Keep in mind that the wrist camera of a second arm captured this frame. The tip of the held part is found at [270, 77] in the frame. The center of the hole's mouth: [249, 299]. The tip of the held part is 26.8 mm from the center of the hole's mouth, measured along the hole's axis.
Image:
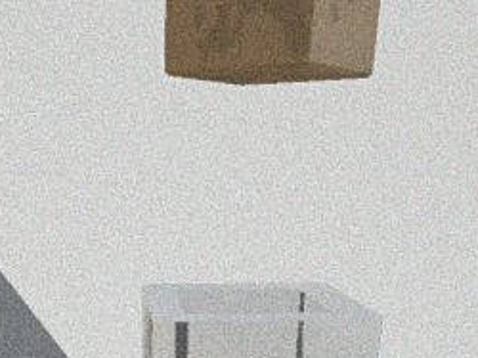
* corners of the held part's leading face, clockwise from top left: [169, 76], [306, 66], [367, 78], [241, 85]
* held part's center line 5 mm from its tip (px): [273, 28]
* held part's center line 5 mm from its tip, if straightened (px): [273, 28]
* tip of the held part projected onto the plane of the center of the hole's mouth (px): [256, 306]
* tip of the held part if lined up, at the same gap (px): [262, 81]
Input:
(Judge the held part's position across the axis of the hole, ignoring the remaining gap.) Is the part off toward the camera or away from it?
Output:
toward
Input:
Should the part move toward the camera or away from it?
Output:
away
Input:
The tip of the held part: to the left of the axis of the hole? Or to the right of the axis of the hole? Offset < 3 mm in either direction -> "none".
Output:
none
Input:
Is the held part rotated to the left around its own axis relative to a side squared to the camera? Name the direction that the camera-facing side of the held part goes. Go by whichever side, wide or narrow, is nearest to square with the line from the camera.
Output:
yes
